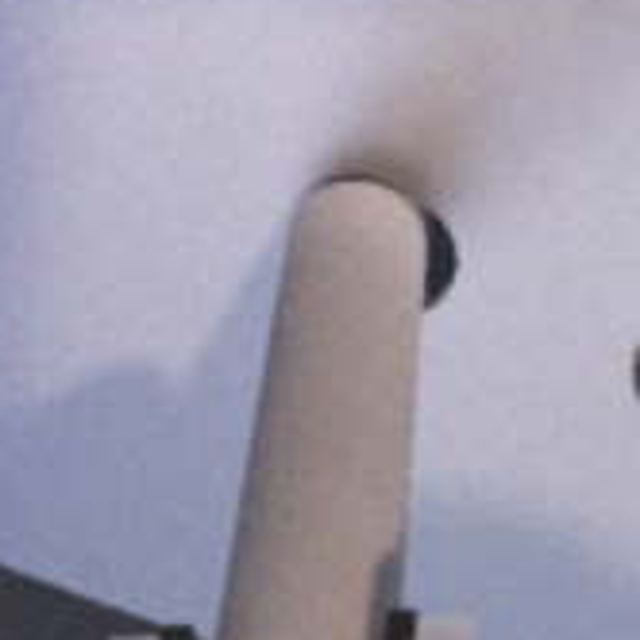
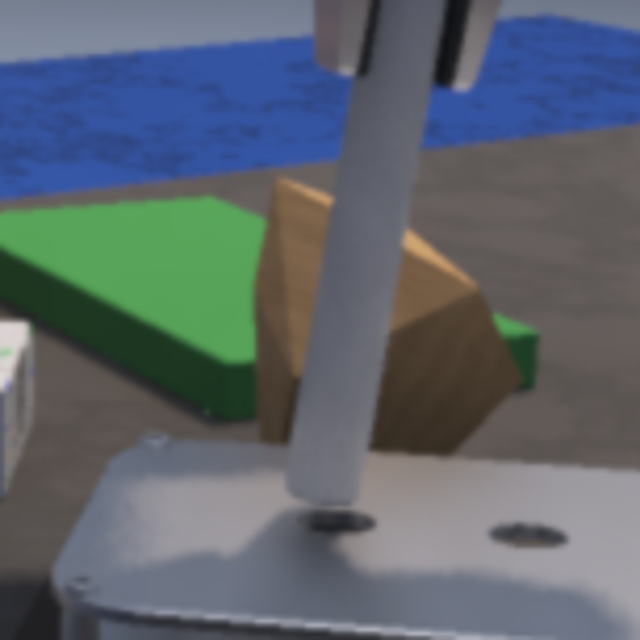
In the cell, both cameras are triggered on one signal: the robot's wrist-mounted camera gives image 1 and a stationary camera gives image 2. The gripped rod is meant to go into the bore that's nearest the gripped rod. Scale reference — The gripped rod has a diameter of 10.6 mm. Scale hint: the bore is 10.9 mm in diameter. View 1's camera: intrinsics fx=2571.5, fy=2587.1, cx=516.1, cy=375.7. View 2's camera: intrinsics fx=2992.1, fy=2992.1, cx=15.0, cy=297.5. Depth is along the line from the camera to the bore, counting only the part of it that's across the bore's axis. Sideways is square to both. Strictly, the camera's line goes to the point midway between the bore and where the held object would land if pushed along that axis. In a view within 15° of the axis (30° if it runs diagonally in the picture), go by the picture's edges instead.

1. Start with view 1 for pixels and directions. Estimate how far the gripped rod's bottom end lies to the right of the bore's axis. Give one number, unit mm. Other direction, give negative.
-2.7
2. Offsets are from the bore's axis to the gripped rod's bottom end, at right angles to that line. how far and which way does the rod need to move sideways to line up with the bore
2.7 mm right
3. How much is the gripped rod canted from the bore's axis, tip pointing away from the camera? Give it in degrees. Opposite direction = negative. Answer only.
+5
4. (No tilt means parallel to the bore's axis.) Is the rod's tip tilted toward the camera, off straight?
No.
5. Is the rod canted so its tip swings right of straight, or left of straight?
Left
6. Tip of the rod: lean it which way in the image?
Right
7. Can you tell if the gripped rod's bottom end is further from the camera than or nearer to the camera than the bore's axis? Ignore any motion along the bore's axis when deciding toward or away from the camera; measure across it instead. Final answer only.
Nearer
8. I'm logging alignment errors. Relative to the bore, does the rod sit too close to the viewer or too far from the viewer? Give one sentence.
It sits too close to the viewer.
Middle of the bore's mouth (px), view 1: (388, 256)
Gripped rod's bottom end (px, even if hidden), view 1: (357, 240)
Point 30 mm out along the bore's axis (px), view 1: (309, 468)
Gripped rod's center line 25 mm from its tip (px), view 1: (337, 400)
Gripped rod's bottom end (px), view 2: (320, 498)
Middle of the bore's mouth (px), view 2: (337, 521)
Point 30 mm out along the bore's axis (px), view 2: (347, 310)
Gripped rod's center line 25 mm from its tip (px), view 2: (350, 322)
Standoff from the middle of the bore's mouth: 2.6 mm
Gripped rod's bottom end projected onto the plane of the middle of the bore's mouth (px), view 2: (319, 515)
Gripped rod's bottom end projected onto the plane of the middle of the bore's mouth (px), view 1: (363, 224)
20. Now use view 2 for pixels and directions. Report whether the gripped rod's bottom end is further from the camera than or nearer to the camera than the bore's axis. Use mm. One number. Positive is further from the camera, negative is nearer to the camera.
+2.1
